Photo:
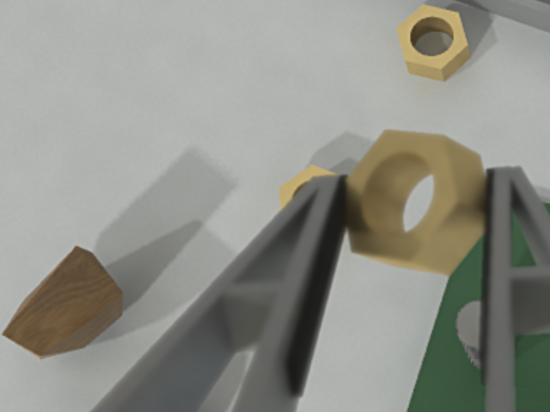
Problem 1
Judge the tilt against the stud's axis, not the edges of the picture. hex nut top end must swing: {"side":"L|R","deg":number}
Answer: {"side":"R","deg":29}
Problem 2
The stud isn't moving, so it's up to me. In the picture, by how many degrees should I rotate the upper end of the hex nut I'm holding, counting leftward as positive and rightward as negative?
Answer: -29°
